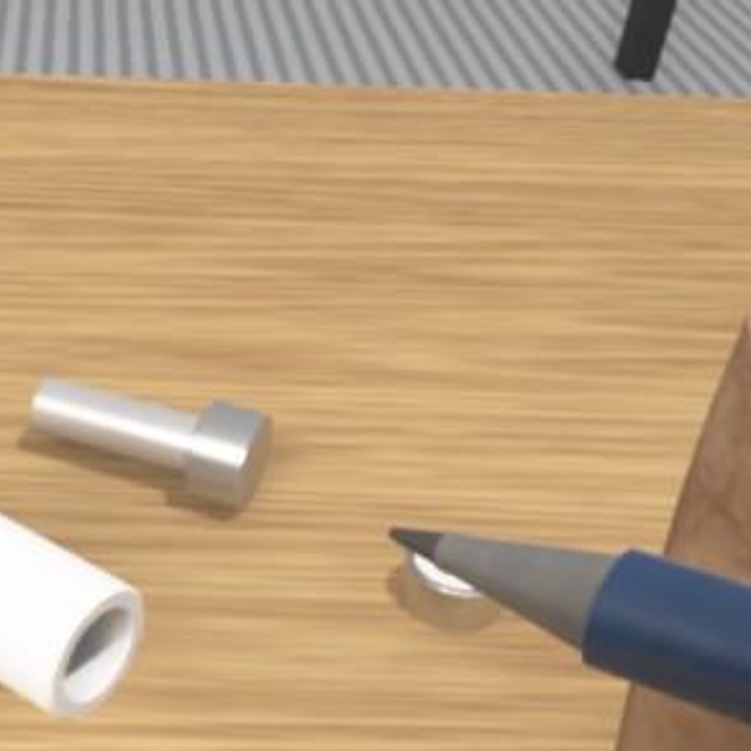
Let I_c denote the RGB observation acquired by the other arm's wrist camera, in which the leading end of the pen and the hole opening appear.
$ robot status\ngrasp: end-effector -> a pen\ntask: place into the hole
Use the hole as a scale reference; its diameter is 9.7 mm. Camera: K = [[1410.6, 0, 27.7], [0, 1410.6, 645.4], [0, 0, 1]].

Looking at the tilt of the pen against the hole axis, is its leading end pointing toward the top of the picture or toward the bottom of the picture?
down
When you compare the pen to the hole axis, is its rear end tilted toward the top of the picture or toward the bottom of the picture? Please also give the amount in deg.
up, 5°
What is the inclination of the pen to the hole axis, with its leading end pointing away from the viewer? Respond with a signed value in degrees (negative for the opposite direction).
5
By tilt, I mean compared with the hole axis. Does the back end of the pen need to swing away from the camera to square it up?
Yes
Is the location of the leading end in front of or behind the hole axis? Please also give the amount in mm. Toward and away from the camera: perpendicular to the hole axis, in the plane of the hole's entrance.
in front, 21.9 mm
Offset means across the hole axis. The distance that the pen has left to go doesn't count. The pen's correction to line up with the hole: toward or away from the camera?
Away
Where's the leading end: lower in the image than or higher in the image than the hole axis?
higher
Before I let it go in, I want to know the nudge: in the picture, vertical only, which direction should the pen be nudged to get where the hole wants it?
Down
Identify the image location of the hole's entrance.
x=99, y=655
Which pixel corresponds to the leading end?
x=391, y=532
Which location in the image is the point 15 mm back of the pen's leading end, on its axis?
x=600, y=603
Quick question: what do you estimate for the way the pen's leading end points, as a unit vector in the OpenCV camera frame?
[-0.74, -0.35, 0.57]
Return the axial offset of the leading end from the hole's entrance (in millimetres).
26.9 mm
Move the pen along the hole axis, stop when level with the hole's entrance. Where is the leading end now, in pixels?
x=96, y=393
